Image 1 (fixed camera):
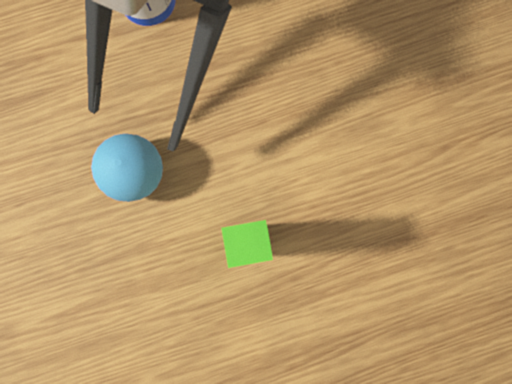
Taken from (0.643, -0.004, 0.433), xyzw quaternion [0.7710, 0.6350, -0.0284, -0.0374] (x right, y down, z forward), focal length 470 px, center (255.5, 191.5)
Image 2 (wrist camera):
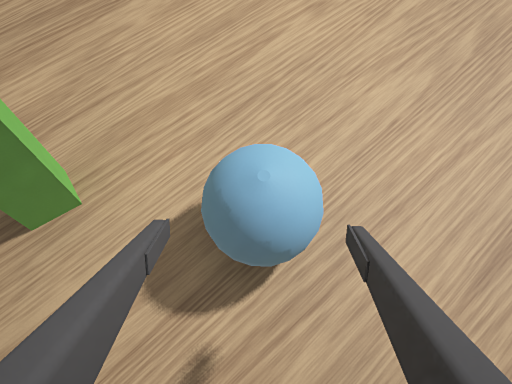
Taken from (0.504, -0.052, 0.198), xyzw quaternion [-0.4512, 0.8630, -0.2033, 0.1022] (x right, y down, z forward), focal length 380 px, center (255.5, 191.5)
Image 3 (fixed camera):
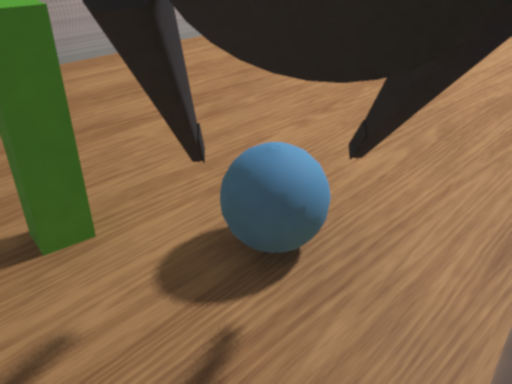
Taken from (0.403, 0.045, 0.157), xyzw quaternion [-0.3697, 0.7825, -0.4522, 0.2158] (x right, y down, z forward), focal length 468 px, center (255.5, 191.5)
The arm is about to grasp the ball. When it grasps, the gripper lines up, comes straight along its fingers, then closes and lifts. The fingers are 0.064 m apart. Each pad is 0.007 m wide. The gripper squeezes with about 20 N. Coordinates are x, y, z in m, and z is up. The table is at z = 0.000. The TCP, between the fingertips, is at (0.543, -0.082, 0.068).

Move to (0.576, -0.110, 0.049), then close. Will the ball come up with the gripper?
No.

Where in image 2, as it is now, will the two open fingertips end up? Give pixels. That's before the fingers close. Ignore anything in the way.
(196, 154) and (335, 158)

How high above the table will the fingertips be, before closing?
0.049 m
